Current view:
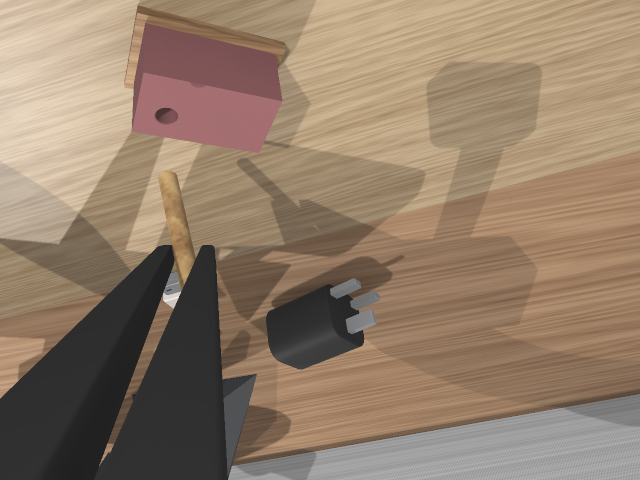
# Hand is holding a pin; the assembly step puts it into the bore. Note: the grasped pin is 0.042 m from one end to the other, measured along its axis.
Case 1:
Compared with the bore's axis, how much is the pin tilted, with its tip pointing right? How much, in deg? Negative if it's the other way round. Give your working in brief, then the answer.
Tip at (167, 176)
30 mm back along its center line: (185, 262)
If it were straight, that would be at (167, 264)
The difference has a component of 18.4 px right
At about 3.93 px/mm, that's 18.4 / 3.93 = 4.7 mm
Its tail end leans asin(4.7 / 30) = 9° that way, so its tip points left
Answer: -9
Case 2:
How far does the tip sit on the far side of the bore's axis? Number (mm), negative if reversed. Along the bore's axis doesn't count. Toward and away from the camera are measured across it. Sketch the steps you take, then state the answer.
Tip at (167, 176), bore at (166, 116)
Gap along the axis ≈ 19.4 mm
Pushed straight in, it lands at (167, 127)
Its miss has a component of 11.0 px farther from the camera
Scale that way ≈ 2.38 px/mm
Offset = 11.0 / 2.38 = 4.6 mm
Answer: 4.6
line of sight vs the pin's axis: 50 degrees
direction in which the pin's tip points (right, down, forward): [-0.29, -0.81, 0.50]
